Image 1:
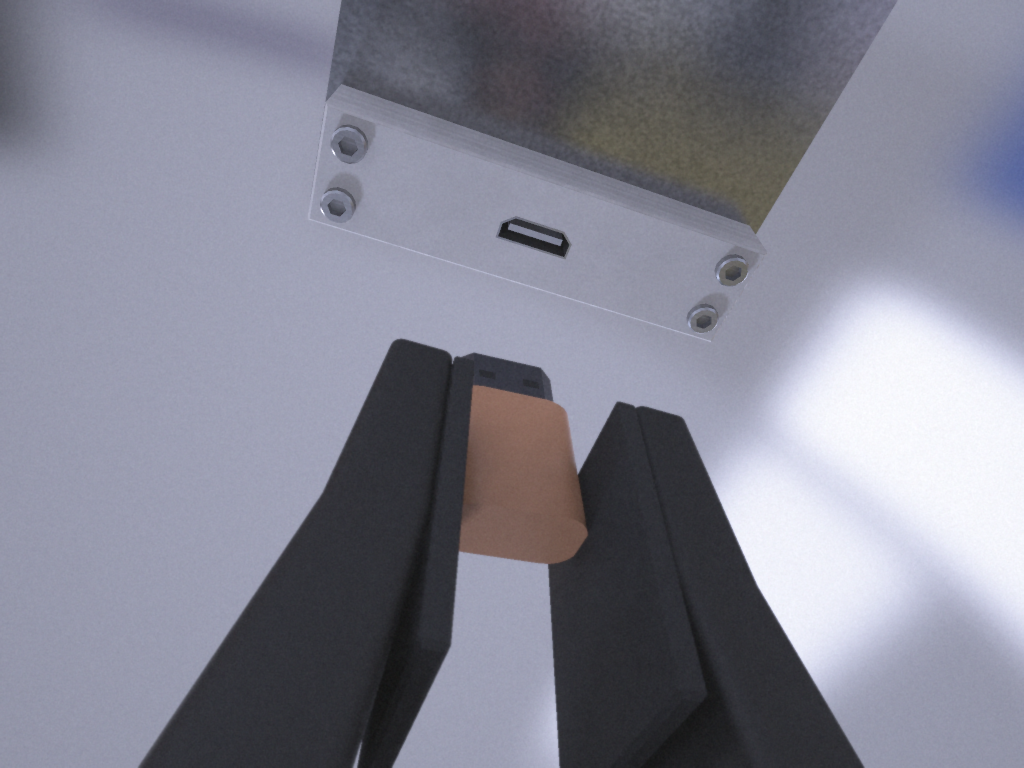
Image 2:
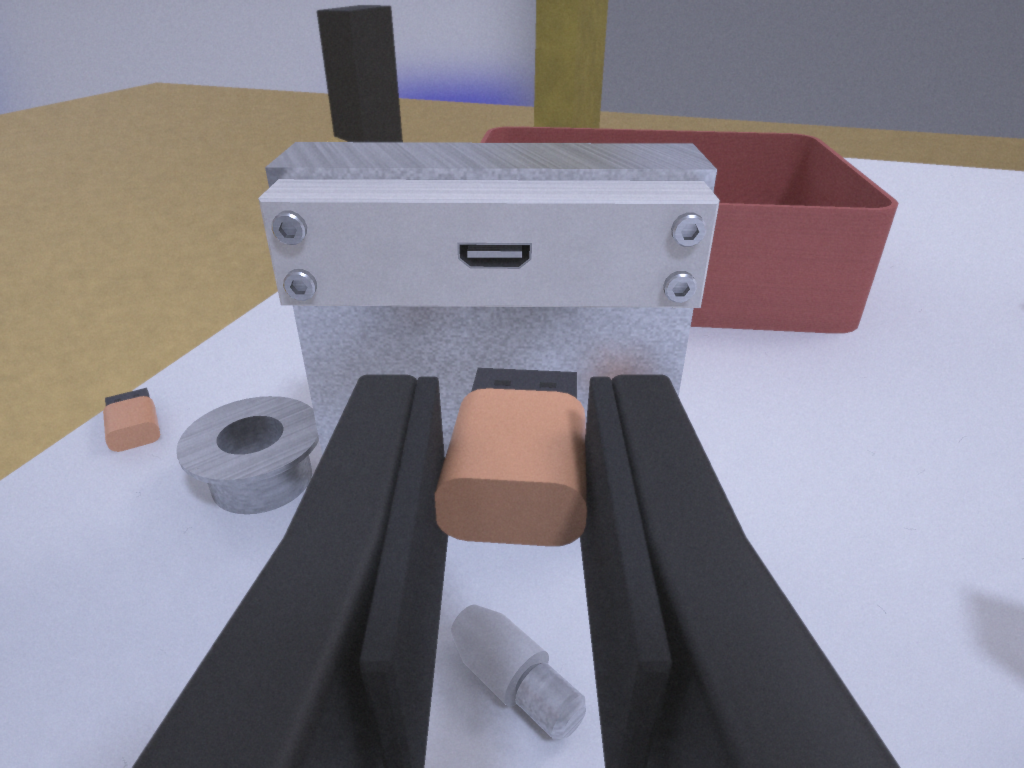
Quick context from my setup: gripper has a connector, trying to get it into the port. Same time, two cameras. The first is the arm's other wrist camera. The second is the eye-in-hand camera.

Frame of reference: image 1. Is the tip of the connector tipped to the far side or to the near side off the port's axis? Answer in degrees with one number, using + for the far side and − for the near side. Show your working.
Tip at [502, 370]
20 mm back along its center line: [510, 480]
If it were straight, that would be at [499, 472]
The difference has a component of 9.0 px to the far side
At about 6.05 px/mm, that's 9.0 / 6.05 = 1.5 mm
Its tail end leans asin(1.5 / 20) = 4° that way, so its tip points to the near side
=> -4
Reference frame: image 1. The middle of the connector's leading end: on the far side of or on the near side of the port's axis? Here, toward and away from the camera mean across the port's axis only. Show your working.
Image 1: tip at [502, 370], port at [535, 236]
Image 2: tip at [527, 382], port at [494, 255]
Let g be the gap along the axis, d the offset away from image 1's camera, and s the offset to the right in image 1
s ≈ -5.7 mm
In image 1 it looks 18.2 mm out along the axis: 0.42 g + 0.91 d + 0.05 s = 18.2
In image 2 it looks 17.3 mm out along the axis: 0.38 g - 0.84 d + 0.39 s = 17.3
Solving: g = 47.7 mm, d = -1.7 mm
=> near side
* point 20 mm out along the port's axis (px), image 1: [538, 285]
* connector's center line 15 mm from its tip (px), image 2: [518, 443]
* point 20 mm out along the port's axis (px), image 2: [491, 298]
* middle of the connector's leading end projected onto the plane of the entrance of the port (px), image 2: [524, 254]
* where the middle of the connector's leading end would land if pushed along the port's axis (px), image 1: [506, 228]
